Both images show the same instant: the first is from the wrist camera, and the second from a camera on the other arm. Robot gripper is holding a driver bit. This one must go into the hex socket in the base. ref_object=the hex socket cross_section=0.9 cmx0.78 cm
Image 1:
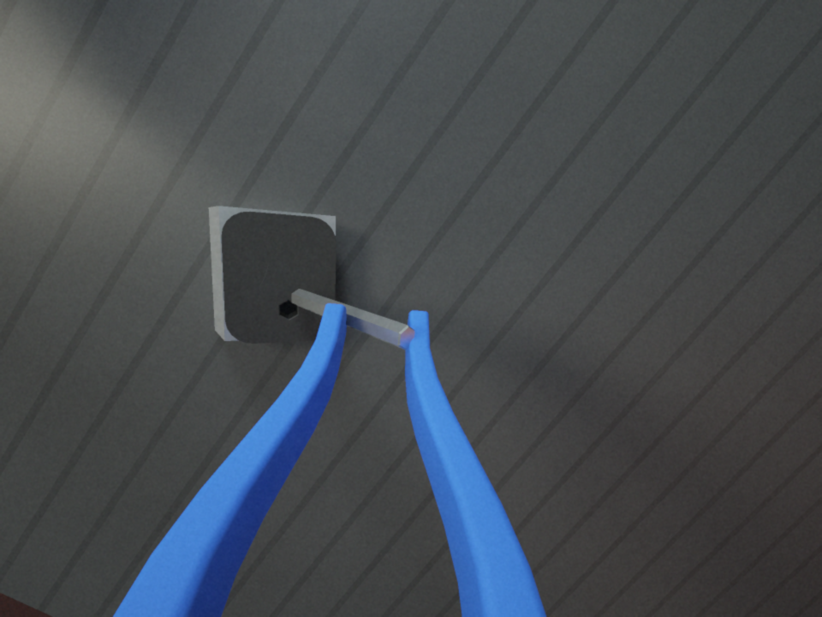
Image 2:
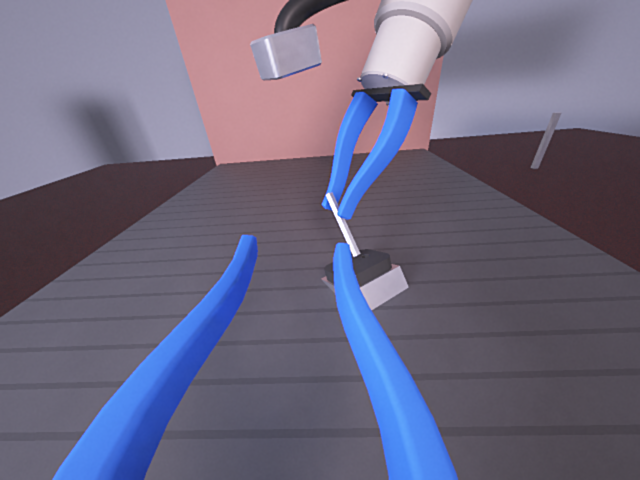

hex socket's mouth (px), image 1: [288, 310]
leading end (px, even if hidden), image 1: [298, 297]
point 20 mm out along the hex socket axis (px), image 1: [291, 320]
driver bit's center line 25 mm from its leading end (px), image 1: [327, 308]
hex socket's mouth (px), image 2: [365, 256]
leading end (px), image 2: [357, 255]
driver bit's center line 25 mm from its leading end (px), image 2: [347, 233]
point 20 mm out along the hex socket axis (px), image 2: [360, 237]
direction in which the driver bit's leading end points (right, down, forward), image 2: [0.40, 0.91, -0.11]
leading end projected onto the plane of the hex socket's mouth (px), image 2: [357, 257]
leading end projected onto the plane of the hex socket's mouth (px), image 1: [298, 296]
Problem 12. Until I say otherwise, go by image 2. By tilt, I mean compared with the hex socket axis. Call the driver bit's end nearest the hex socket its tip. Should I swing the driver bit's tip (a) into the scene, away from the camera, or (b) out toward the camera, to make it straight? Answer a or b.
a
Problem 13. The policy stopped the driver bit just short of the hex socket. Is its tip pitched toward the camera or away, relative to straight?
Its tip is pitched toward the camera.
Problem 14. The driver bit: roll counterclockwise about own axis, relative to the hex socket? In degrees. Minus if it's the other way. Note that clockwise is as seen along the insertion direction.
-1
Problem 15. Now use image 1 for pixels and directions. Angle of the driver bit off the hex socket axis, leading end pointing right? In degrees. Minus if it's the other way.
-22
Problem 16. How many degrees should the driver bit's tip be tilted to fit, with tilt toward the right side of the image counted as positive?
22°
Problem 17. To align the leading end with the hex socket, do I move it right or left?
left
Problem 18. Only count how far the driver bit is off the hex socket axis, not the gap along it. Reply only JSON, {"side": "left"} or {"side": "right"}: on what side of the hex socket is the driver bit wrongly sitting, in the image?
{"side": "right"}
